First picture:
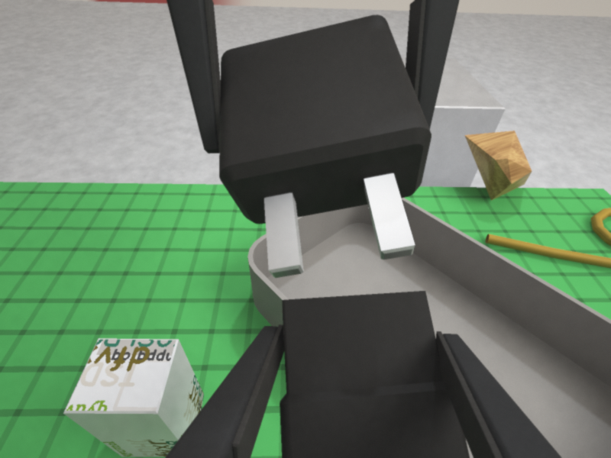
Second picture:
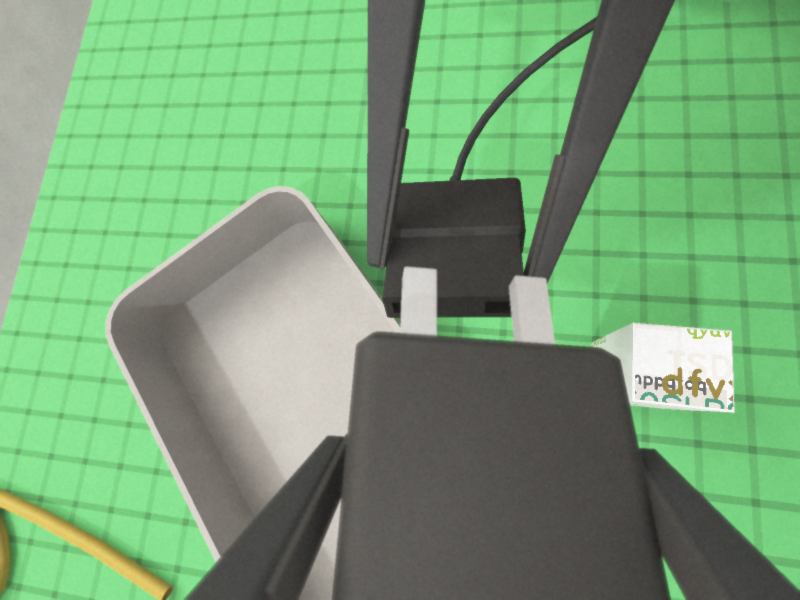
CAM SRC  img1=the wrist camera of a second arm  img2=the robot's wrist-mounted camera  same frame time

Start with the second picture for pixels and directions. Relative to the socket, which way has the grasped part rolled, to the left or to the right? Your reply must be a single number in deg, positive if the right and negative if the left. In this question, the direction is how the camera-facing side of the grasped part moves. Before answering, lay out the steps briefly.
Across its leading end, its midline runs from (403, 270) to (542, 281)
Matched to the socket, that would run from (404, 278) to (546, 273)
So it's rolled about 13° to the right
Final answer: 13

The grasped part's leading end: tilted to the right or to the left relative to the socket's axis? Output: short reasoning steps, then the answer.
Leading end at (473, 276)
50 mm back along its center line: (486, 563)
If it were straight, that would be at (477, 561)
The difference has a component of 10.5 px to the right
At about 7.14 px/mm, that's 10.5 / 7.14 = 1.5 mm
Its back end leans asin(1.5 / 50) = 2° that way, so its leading end points to the left
Final answer: Left

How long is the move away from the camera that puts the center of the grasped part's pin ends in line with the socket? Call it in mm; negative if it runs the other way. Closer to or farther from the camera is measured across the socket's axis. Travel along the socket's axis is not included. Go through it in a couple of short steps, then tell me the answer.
The second picture: leading end at (473, 276), socket at (452, 307)
The first picture: leading end at (341, 264), socket at (351, 299)
Let g be the gap along the axis, d the offset away from the second picture's camera, and s the offset to the right in the second picture
s ≈ 4.4 mm
In the second picture it looks -6.4 mm out along the axis: 0.83 g + 0.56 d - 0.01 s = -6.4
In the first picture it looks 6.9 mm out along the axis: 0.98 g - 0.18 d + 0.04 s = 6.9
Solving: g = 3.8 mm, d = -16.9 mm
Final answer: 16.9

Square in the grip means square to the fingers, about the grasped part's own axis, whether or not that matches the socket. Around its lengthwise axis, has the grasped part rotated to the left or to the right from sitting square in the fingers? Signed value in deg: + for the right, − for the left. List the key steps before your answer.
Across its leading end, its midline runs from (403, 270) to (542, 281)
Square in the fingers, that would run from (404, 278) to (546, 273)
So it's rolled about 13° to the right
Final answer: 13

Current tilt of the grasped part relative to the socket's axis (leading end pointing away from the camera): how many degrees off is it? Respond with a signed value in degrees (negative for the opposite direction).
-6

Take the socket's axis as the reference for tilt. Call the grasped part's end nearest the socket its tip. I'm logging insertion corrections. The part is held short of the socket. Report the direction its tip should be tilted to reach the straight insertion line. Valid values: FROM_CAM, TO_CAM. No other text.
FROM_CAM
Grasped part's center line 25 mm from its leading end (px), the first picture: (324, 164)
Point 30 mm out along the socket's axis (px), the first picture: (337, 188)
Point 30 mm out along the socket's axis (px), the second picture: (450, 431)
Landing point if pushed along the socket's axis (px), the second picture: (473, 261)
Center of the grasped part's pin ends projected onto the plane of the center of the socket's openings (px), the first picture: (343, 282)
